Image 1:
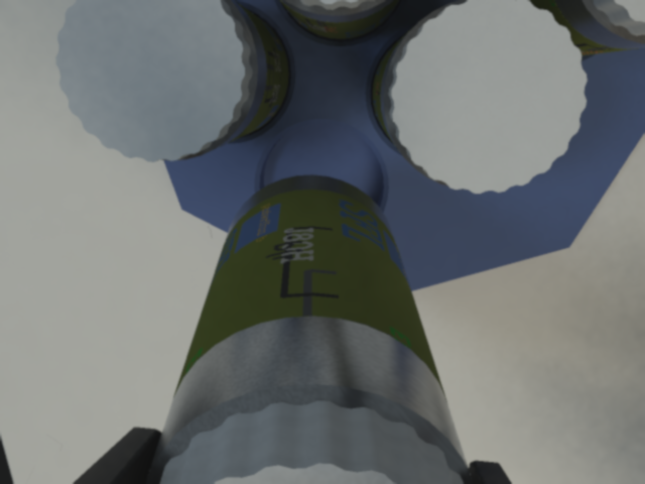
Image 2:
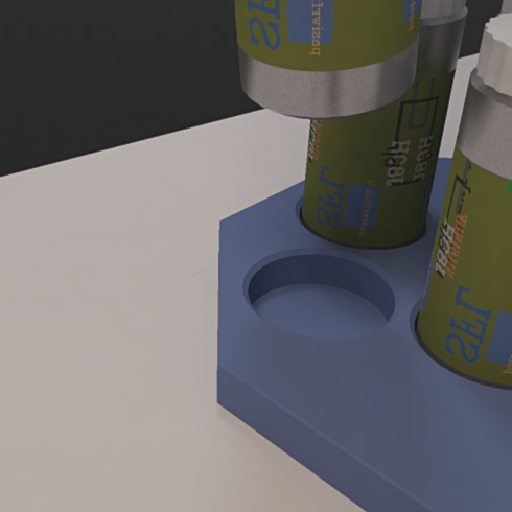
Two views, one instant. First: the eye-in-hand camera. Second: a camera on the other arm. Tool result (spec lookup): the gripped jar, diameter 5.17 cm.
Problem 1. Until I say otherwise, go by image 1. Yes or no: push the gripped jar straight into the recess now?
No. Swing the gripped jar's rear end 3.5 degrees left and 8.7 degrees up in the image, pivoting on its leading end. Shift the gripped jar 0.0077 m up in the image. Then slide it straight in.
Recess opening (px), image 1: (321, 187)
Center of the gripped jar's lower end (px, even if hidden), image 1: (310, 254)
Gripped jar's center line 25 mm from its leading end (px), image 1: (310, 291)
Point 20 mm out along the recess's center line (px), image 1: (318, 195)
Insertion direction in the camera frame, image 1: [0.04, -0.24, 0.97]
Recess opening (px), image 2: (321, 289)
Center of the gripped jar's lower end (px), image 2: (326, 79)
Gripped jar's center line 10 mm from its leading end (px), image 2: (326, 48)
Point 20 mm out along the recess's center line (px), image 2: (326, 242)
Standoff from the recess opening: 0.0803 m
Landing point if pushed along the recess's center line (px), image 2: (304, 295)
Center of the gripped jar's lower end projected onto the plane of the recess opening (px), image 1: (322, 205)
